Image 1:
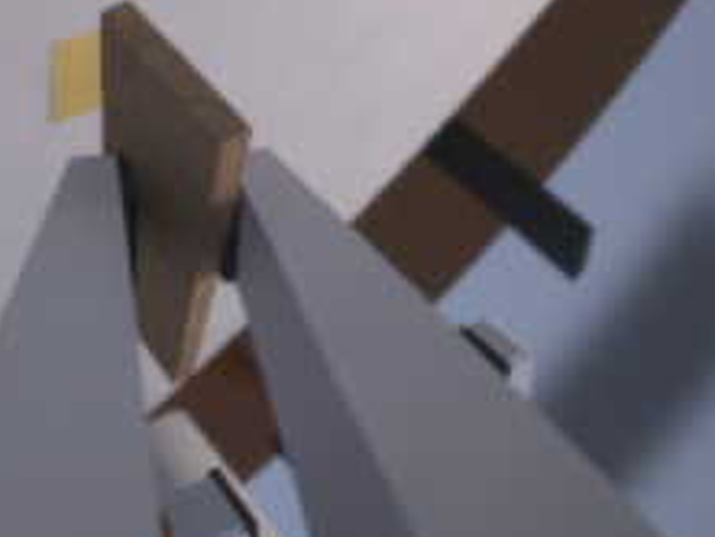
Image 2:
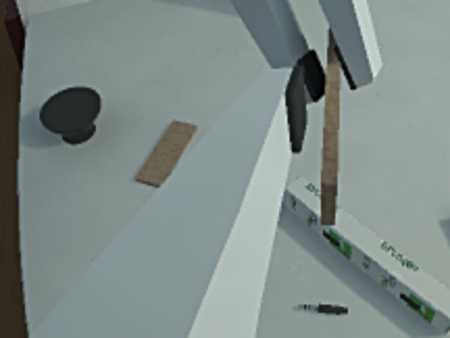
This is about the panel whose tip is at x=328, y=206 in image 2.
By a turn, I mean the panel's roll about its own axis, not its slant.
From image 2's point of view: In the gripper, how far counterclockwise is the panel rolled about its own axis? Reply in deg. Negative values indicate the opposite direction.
-30
